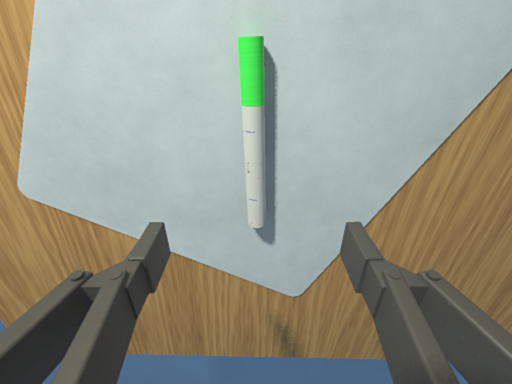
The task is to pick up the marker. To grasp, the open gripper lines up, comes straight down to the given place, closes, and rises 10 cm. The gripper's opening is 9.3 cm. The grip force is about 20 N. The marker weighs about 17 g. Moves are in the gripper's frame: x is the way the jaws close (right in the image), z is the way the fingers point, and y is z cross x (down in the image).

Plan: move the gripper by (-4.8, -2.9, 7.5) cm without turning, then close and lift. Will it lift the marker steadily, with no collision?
No.
